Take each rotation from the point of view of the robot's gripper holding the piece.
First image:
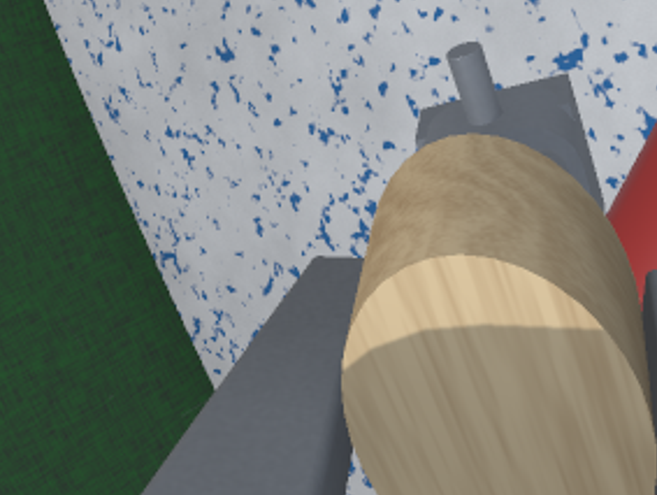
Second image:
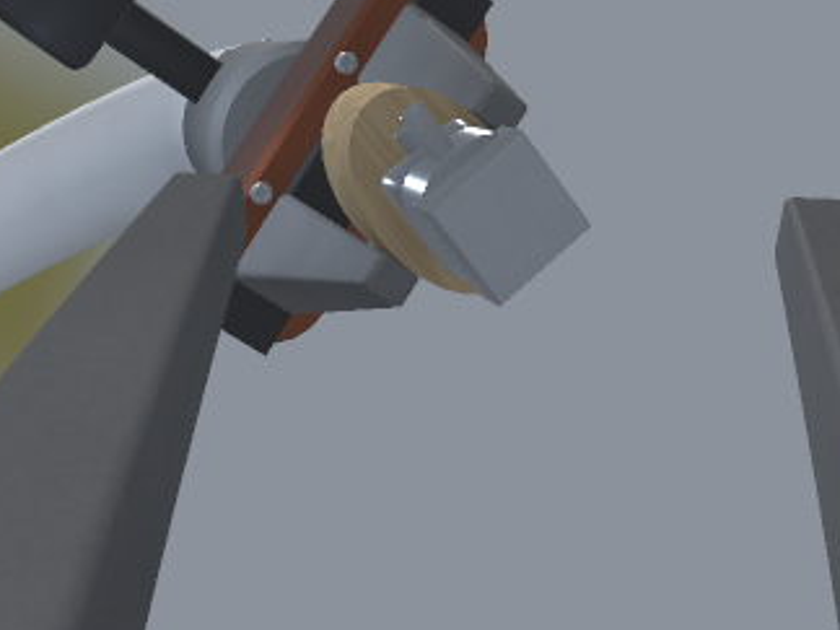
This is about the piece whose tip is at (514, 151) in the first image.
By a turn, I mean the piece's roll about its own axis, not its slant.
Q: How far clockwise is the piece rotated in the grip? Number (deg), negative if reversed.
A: -17.8
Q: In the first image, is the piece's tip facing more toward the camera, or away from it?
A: Away
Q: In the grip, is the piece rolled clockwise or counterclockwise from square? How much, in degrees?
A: Counterclockwise, 17.8 deg
